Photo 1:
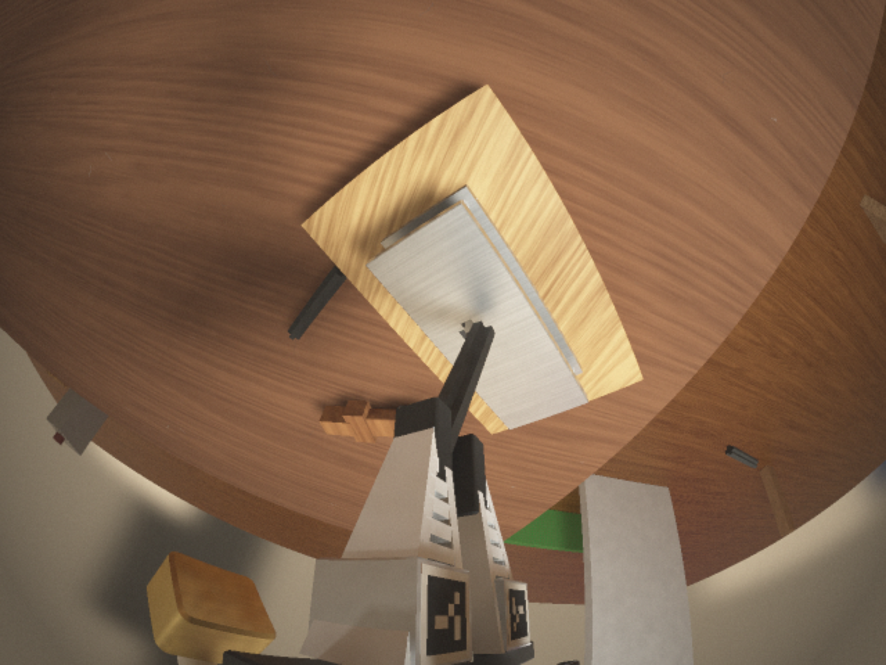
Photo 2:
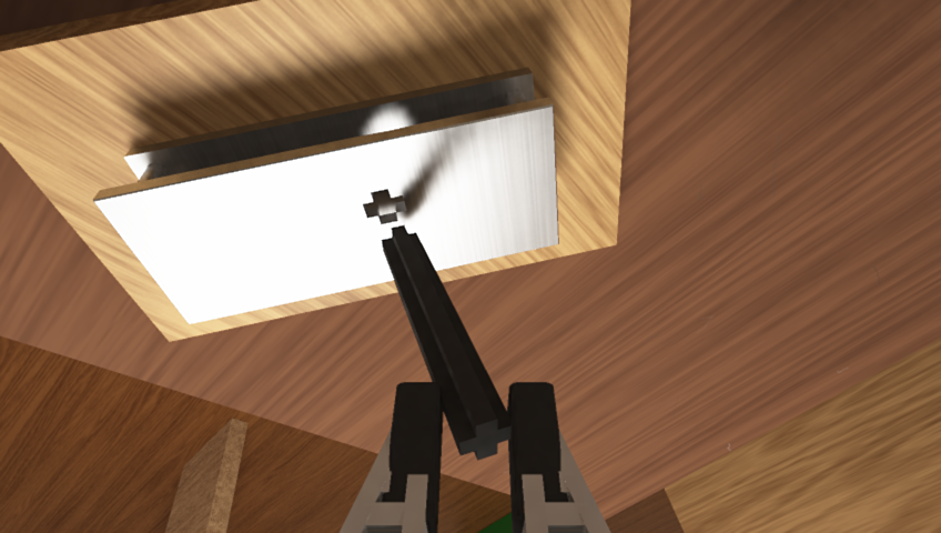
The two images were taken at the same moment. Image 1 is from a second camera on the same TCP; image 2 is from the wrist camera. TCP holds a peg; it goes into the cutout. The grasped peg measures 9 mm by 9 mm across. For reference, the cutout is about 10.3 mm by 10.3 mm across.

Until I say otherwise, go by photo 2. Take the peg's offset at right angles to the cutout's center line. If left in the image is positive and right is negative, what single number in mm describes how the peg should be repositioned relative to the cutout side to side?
+3.2 mm
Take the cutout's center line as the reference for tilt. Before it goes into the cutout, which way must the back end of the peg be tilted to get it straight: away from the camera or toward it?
The back end must be tilted 5° away from the camera.
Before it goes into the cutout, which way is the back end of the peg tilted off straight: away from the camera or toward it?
The back end is tilted 5° toward the camera.
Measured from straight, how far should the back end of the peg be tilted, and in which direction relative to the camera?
5°, away from the camera
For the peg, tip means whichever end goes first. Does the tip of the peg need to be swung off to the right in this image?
Yes.
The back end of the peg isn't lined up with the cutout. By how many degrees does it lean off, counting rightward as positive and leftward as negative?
+10°
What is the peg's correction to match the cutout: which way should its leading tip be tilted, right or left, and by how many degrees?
Right, 10 degrees
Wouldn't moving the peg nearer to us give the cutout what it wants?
Yes
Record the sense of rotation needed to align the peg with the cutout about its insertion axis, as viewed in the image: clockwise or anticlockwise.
anticlockwise
